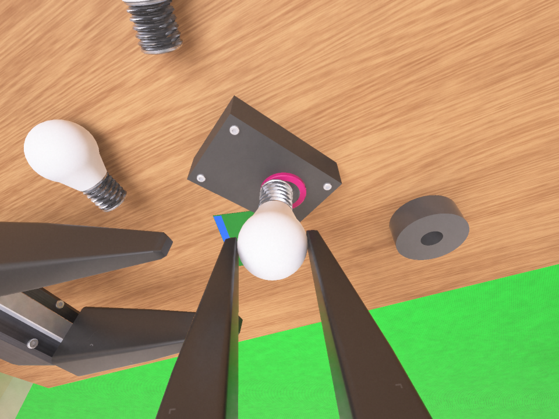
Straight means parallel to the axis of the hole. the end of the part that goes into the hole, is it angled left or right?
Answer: right
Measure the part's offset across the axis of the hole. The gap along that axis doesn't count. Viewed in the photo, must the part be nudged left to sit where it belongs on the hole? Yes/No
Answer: No
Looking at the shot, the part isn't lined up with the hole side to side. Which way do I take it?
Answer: Right
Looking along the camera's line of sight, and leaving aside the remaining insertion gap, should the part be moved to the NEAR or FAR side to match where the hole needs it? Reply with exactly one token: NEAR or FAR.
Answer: FAR
